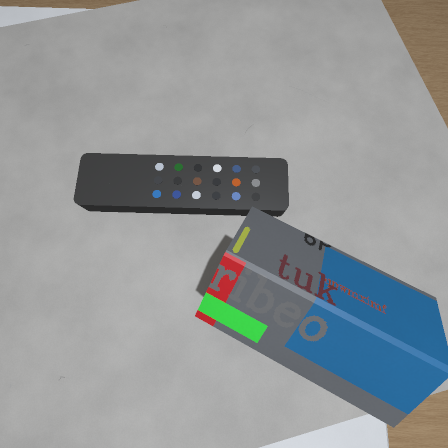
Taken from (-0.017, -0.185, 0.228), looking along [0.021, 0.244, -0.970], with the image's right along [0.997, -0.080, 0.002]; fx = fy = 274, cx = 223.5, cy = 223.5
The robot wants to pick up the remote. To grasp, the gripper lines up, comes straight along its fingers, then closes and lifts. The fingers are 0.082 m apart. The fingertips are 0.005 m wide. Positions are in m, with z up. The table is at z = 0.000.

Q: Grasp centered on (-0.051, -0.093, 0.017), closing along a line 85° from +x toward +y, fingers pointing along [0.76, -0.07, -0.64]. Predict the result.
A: It's held firmly, and lifts cleanly.
